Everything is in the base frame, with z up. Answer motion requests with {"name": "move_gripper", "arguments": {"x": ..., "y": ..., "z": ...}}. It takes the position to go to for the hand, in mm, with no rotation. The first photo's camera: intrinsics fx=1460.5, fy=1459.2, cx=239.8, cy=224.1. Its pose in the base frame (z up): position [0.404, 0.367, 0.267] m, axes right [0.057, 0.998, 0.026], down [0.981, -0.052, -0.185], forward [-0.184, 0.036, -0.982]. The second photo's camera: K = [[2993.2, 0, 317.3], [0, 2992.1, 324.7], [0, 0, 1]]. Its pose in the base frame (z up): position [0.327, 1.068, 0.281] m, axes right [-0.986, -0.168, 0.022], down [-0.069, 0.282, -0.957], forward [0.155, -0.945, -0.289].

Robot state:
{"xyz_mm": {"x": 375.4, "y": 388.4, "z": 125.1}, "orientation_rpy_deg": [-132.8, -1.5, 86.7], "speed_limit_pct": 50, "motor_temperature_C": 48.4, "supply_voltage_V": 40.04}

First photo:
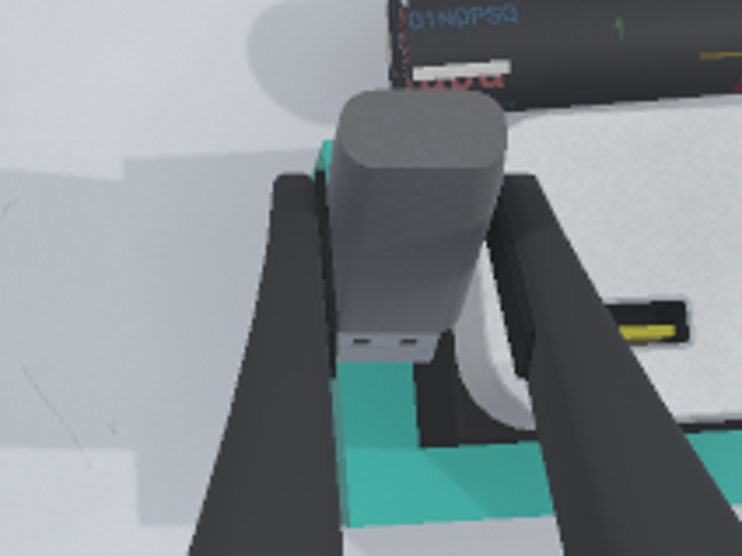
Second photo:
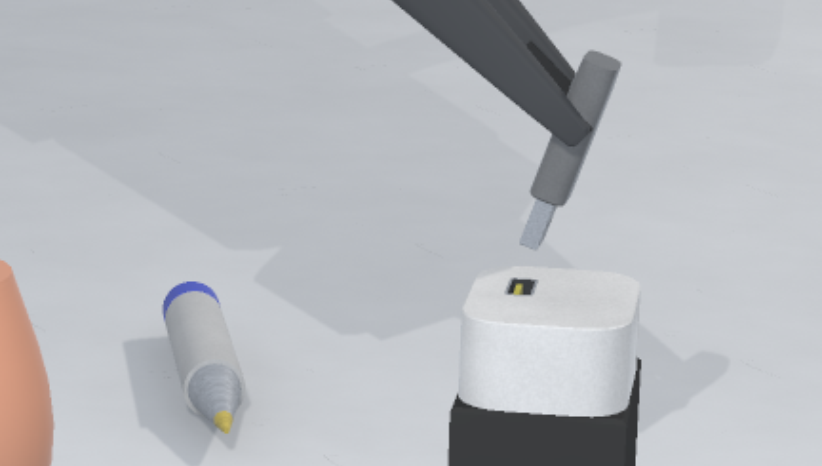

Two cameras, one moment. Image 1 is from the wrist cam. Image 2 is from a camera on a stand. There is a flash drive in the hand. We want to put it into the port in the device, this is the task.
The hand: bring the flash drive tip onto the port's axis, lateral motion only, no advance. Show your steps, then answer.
Now at {"x": 375.4, "y": 388.4, "z": 125.1}
Move by {"x": -1.0, "y": 30.9, "z": 0.0}
x: 375.4 - 1.0 = 374.4
y: 388.4 + 30.9 = 419.3
z: 125.1 + 0.0 = 125.1
Answer: {"name": "move_gripper", "arguments": {"x": 374.4, "y": 419.3, "z": 125.1}}
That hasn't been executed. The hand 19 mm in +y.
{"name": "move_gripper", "arguments": {"x": 375.4, "y": 407.4, "z": 125.1}}
